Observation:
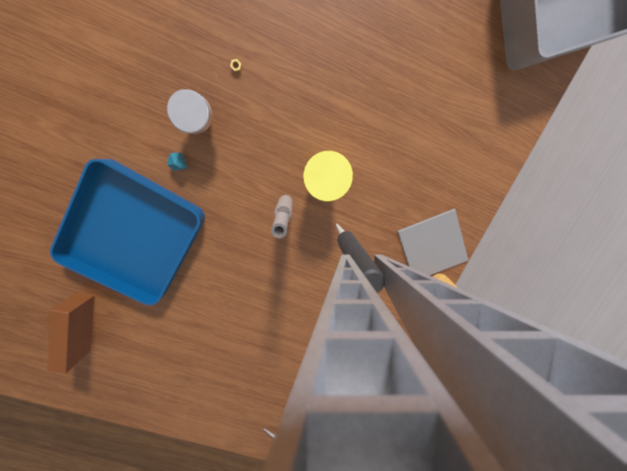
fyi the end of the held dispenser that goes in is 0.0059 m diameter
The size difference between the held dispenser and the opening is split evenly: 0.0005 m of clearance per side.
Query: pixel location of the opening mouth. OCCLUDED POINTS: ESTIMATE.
(279, 230)

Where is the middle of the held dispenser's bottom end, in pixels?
(336, 224)

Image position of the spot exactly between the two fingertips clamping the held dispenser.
(361, 261)

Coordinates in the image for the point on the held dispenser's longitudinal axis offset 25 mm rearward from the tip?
(342, 233)

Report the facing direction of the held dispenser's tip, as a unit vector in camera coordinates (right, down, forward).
[-0.06, -0.26, 0.96]

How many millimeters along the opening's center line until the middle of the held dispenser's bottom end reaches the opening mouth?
Unclear from nearly end-on: probably 0 to 10 mm. A look from the side would settle it.

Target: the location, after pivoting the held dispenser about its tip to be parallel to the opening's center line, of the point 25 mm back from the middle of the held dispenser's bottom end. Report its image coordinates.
(342, 233)

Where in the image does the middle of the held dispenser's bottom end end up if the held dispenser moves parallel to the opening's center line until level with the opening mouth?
(336, 223)

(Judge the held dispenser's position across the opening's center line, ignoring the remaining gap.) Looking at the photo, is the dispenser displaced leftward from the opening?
No

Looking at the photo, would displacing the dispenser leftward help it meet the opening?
Yes

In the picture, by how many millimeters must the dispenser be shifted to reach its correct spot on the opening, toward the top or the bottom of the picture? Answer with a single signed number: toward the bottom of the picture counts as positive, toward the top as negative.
+4.7 mm

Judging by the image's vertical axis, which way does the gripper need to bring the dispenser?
Down

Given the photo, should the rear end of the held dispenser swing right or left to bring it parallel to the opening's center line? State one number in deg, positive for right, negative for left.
0
